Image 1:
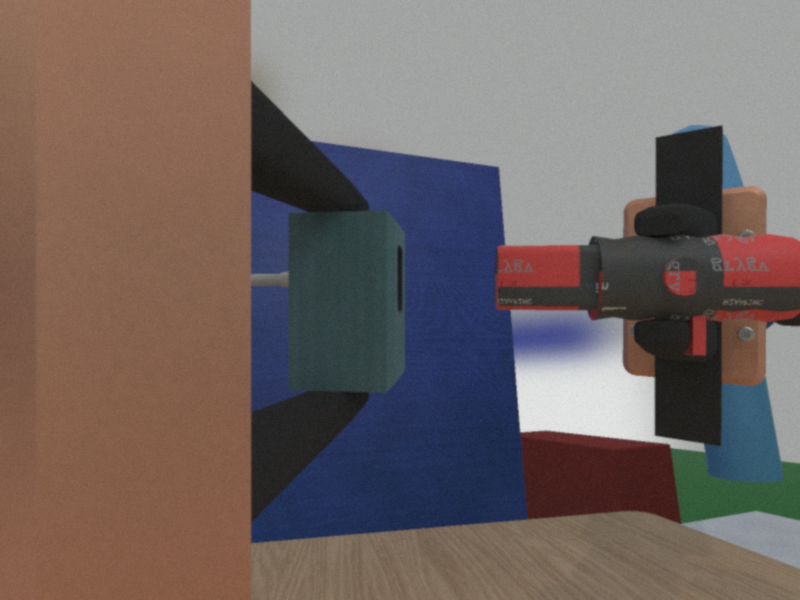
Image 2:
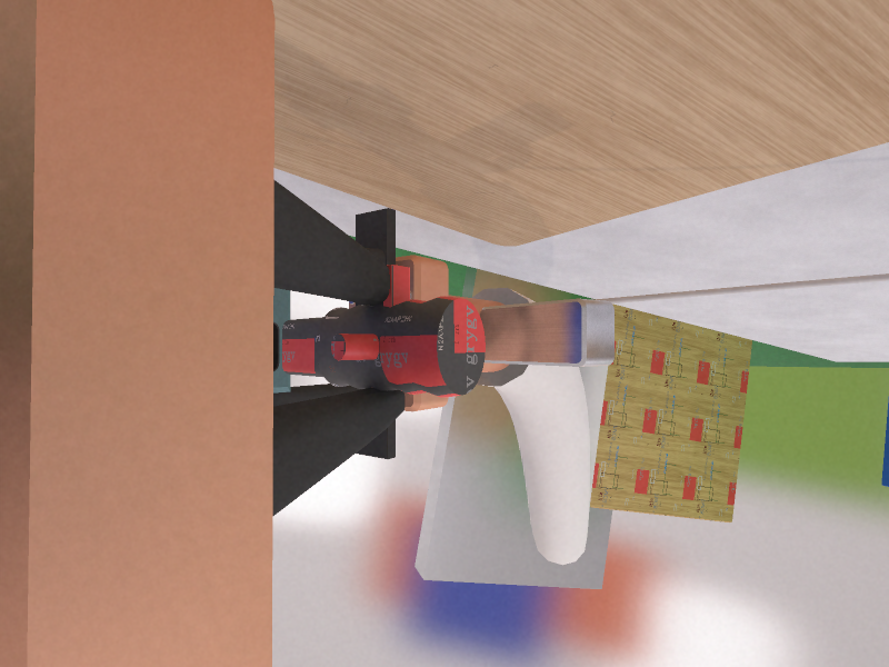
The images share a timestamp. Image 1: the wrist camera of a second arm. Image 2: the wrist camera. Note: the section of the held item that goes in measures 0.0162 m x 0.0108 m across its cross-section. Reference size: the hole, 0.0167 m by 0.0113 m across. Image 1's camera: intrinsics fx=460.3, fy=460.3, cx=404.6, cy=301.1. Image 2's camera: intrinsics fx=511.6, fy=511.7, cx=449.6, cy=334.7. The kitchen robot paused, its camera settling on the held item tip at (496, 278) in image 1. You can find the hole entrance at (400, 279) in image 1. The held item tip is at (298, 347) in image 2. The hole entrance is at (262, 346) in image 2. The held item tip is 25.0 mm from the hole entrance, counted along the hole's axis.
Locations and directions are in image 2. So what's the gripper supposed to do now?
It's lined up and straight, so slide it straight in.

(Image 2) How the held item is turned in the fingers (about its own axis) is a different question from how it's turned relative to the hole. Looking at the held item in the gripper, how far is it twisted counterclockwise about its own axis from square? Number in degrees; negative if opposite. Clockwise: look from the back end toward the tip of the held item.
0

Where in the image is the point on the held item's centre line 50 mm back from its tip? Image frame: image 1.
(702, 278)

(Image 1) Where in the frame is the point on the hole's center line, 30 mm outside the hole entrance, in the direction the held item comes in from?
(516, 278)

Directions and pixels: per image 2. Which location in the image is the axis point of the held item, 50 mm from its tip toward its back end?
(402, 346)

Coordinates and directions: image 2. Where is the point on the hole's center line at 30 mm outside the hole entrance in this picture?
(306, 347)

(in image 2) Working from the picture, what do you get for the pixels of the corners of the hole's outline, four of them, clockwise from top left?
(245, 321), (278, 322), (278, 371), (245, 372)

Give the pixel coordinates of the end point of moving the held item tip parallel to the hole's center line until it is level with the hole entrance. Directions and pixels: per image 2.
(262, 346)

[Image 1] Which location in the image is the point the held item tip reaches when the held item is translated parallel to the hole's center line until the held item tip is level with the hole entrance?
(400, 278)

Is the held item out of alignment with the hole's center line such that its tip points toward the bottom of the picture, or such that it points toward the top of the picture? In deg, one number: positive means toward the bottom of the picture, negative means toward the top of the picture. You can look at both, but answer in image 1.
0
